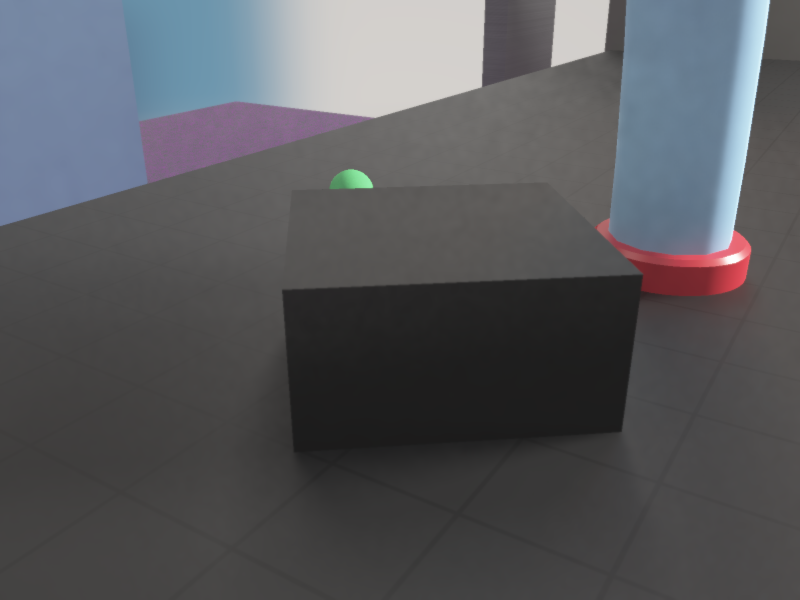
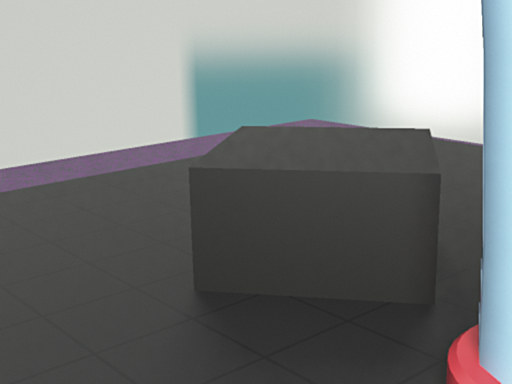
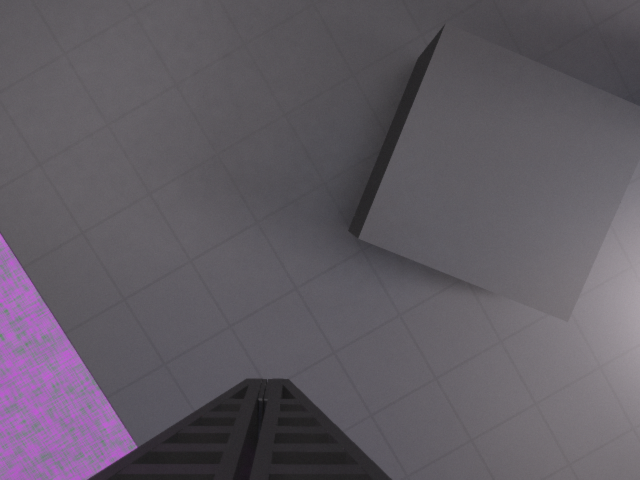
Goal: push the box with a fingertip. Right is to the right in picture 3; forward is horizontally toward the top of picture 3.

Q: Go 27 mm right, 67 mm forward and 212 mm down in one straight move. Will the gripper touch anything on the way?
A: Yes
